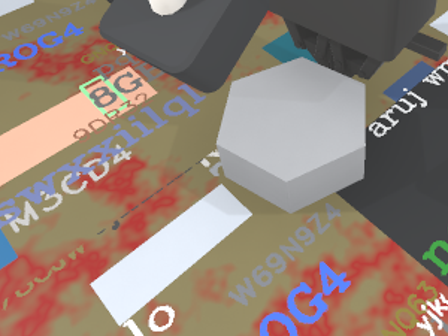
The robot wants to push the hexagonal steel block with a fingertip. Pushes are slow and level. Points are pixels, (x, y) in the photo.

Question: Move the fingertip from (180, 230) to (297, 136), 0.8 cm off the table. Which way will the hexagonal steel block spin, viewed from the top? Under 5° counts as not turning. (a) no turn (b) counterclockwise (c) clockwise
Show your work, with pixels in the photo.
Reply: In the photo, it goes mostly right.
The center of mass is at (296, 129). Projected to the push's height, it's at (297, 136).
The push's line passes through the center of mass.
Pushing right, through the center of mass, slides it with almost no turn.
Answer: a
